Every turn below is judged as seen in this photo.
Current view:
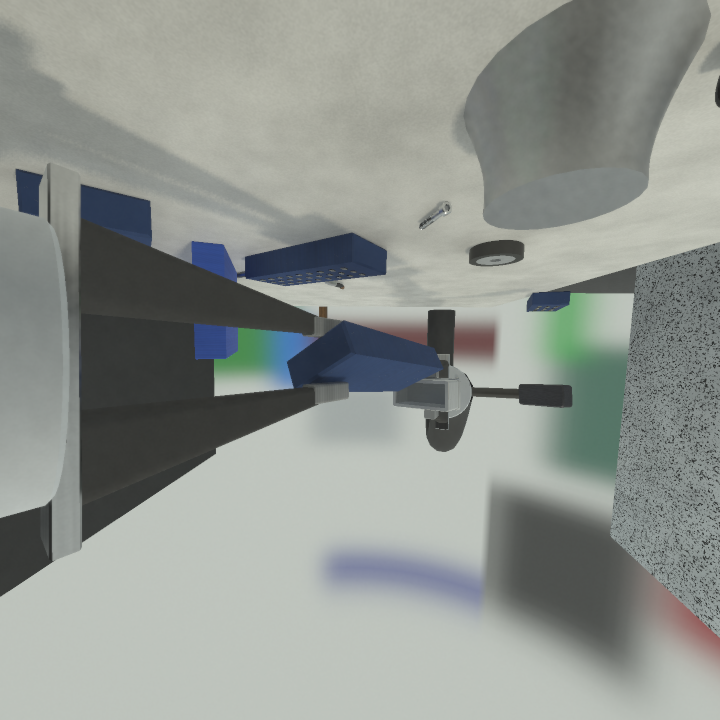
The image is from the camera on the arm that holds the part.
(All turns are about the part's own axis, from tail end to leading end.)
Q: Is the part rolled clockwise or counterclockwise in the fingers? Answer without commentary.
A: Counterclockwise
